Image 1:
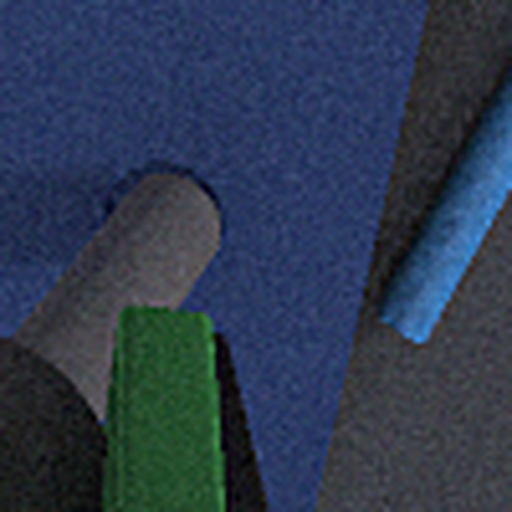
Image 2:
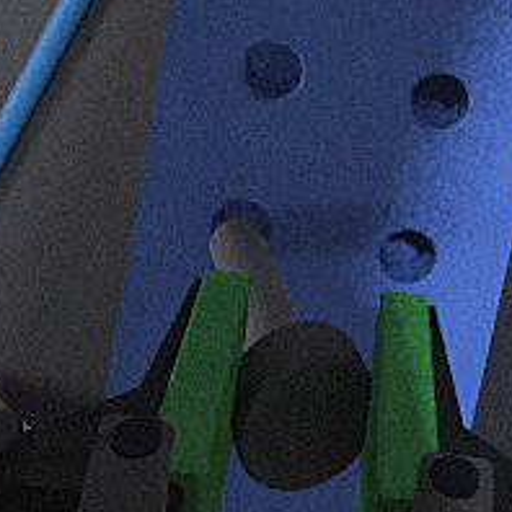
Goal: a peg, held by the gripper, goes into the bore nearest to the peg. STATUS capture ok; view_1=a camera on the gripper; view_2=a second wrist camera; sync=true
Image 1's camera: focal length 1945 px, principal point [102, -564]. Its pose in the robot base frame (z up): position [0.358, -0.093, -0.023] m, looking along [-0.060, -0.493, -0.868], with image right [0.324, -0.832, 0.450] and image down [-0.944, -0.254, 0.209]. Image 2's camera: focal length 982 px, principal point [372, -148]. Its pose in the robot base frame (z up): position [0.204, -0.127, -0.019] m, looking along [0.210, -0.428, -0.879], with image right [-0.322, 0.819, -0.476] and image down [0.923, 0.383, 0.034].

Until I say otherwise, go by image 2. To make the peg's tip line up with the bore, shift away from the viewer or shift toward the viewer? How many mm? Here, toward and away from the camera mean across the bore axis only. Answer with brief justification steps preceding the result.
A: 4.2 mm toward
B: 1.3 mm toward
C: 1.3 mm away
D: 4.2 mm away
Image 2: tip at [234, 240], bore at [243, 228]
Image 1: tip at [174, 219], bore at [158, 222]
Let g be the gap along the axis, d the offset away from image 2's camera, and s the offset to the right in image 2
s ≈ -0.9 mm
In image 2 it looks 1.8 mm out along the axis: 0.5 g + 0.87 d = 1.8
In image 1 it looks -0.2 mm out along the axis: 0.5 g - 0.83 d - 0.26 s = -0.2
Solving: g = 1.3 mm, d = 1.3 mm
So: B

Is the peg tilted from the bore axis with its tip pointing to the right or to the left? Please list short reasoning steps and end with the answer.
Tip at [234, 240]
30 mm back along its center line: [288, 371]
If it were straight, that would be at [196, 371]
The difference has a component of 88.8 px to the right
At about 8.23 px/mm, that's 88.8 / 8.23 = 10.8 mm
Its tail end leans asin(10.8 / 30) = 21° that way, so its tip points to the left
So: Left

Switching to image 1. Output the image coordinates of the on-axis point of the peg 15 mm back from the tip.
[100, 318]

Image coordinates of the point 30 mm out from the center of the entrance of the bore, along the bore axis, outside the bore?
[165, 485]

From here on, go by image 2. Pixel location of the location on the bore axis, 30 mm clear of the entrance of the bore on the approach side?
[208, 356]

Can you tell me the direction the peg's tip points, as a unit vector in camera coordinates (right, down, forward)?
[-0.35, -0.17, 0.92]

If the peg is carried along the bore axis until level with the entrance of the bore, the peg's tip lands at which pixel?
[235, 235]

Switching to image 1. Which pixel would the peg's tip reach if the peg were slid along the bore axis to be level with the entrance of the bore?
[174, 209]
